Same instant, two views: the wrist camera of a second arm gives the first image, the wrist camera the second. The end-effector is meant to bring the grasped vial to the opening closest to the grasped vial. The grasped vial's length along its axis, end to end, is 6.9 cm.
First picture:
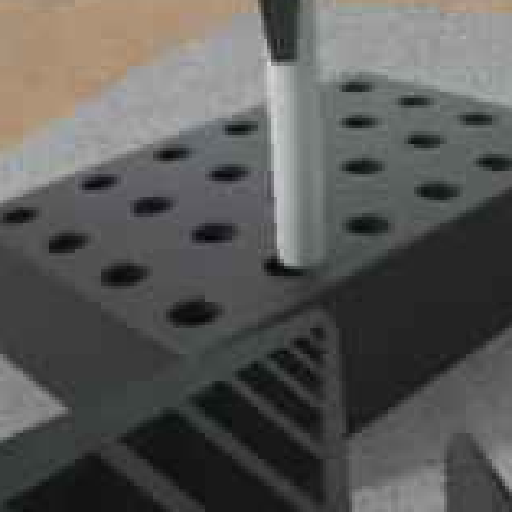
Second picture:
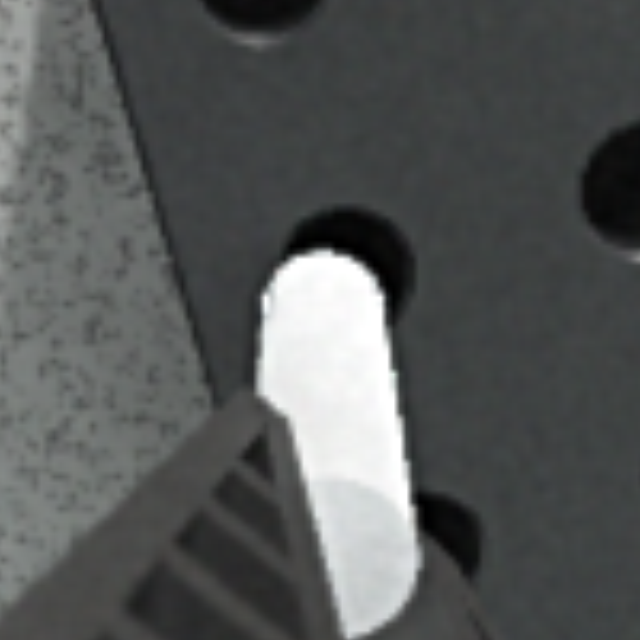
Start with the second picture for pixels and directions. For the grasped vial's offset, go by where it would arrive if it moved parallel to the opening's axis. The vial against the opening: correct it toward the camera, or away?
toward the camera

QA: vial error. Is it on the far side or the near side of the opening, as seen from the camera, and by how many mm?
Far side, 1.9 mm

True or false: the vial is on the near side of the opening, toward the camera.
False

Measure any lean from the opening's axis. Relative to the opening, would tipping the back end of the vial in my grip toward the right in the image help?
Yes

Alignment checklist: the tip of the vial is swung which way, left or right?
right

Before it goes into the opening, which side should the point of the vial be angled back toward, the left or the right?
It should be angled back toward the left.

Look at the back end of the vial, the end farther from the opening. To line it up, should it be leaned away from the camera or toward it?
Away

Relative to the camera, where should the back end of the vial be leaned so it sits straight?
Away from the camera

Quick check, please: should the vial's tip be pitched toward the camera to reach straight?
Yes

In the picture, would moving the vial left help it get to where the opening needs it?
No
